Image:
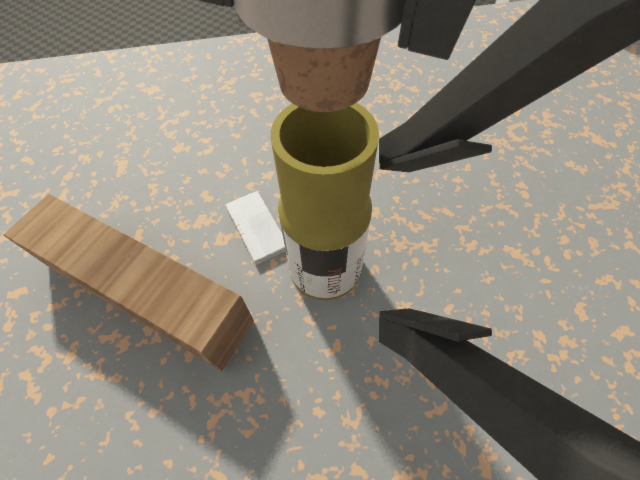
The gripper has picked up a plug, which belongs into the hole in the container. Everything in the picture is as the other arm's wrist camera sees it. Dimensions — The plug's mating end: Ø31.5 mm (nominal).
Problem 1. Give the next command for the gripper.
It's lined up and straight, so push it straight in.
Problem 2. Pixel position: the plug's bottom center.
(324, 80)
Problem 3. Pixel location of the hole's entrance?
(324, 132)
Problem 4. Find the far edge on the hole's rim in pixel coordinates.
(324, 101)
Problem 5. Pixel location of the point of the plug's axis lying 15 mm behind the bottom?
(323, 32)
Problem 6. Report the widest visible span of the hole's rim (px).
90 px
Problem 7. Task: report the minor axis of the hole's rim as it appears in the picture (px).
65 px
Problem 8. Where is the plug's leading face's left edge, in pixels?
(279, 81)
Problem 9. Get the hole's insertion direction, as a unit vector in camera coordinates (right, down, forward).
[0.01, 0.50, 0.87]
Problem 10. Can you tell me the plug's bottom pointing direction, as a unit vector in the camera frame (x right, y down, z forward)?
[0.01, 0.50, 0.87]
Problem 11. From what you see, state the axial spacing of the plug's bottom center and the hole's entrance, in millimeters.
21 mm
